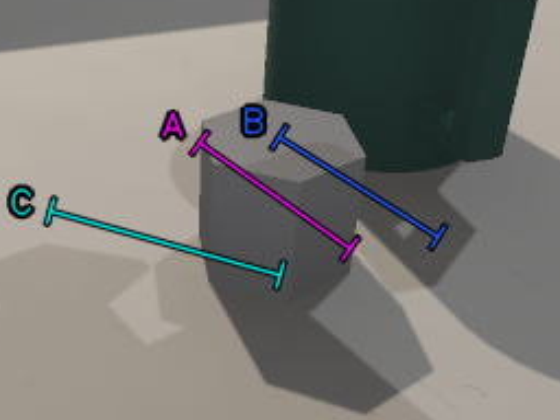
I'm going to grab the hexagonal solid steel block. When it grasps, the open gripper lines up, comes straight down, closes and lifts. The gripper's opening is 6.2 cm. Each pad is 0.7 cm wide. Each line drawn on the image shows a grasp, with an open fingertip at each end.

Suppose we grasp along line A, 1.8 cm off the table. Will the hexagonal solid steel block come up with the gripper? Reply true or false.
true
